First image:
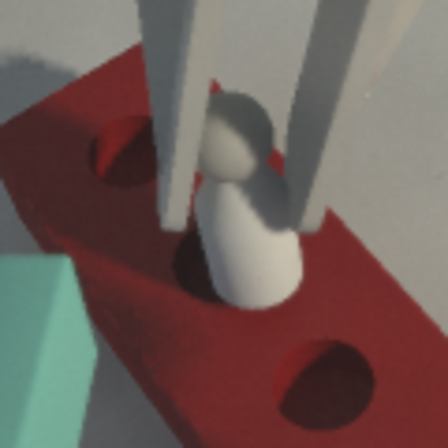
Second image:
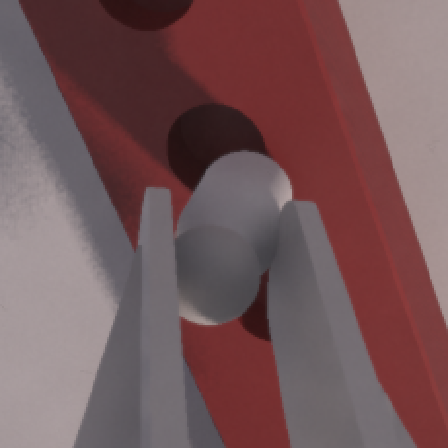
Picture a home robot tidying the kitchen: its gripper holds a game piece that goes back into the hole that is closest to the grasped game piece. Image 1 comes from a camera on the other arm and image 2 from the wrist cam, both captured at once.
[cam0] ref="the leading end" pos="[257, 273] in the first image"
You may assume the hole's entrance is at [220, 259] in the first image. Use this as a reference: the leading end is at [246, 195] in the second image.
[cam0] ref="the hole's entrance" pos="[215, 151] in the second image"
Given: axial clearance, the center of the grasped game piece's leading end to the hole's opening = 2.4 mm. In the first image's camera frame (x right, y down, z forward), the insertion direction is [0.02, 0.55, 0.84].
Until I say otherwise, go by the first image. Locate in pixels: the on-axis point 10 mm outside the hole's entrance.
[210, 226]
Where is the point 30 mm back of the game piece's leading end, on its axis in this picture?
[230, 146]
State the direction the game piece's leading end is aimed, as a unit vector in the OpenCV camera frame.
[0.03, 0.64, 0.77]
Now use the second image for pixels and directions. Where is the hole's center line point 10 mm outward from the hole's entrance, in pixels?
[202, 178]
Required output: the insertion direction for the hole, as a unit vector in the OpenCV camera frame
[0.27, -0.51, 0.82]
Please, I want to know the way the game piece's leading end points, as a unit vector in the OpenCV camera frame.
[0.26, -0.41, 0.87]
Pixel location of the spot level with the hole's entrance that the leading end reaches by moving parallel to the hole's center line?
[248, 188]
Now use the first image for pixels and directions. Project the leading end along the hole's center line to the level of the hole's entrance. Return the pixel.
[259, 281]
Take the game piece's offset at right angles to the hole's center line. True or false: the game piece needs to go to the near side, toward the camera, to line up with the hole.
False
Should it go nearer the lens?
No
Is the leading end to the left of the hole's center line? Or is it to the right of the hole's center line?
Right
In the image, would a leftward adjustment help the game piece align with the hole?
Yes
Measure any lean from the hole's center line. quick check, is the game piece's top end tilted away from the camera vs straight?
yes
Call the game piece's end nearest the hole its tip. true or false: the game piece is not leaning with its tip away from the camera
true
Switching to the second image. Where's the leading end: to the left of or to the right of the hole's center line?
Right
